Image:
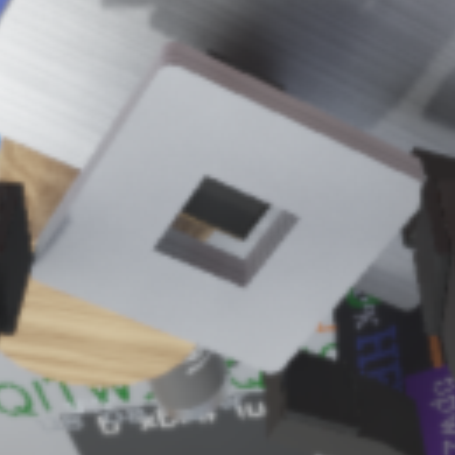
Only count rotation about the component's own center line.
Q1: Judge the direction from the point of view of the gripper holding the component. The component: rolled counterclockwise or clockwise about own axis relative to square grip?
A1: Clockwise
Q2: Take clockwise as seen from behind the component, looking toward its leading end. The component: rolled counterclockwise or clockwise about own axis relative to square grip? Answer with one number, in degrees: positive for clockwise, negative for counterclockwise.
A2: 31
